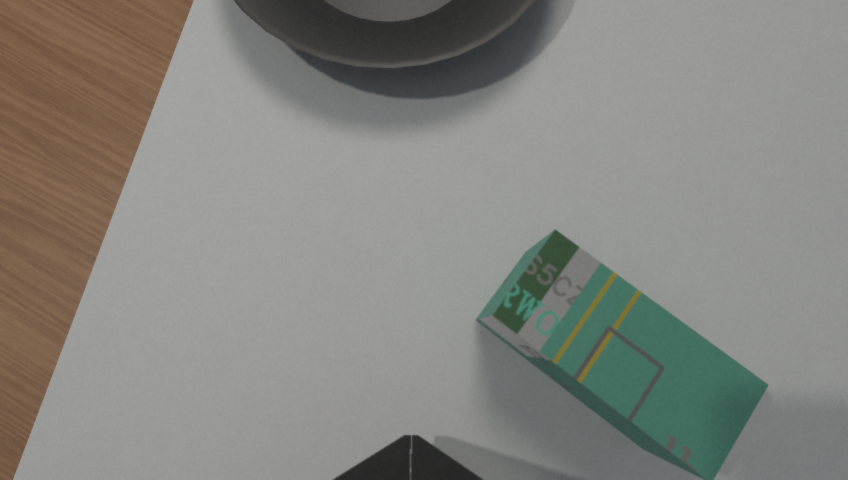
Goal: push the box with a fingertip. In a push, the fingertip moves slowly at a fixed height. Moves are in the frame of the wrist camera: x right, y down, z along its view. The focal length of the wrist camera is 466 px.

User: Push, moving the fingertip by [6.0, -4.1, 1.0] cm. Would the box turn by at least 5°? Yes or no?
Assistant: Yes

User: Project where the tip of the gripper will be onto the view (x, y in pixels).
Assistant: [584, 324]

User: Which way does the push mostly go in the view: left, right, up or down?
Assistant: right

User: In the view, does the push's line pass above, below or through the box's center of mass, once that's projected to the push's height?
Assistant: Above it

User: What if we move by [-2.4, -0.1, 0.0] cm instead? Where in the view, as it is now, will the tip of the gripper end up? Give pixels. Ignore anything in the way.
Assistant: [337, 451]

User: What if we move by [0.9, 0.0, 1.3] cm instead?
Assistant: [436, 437]
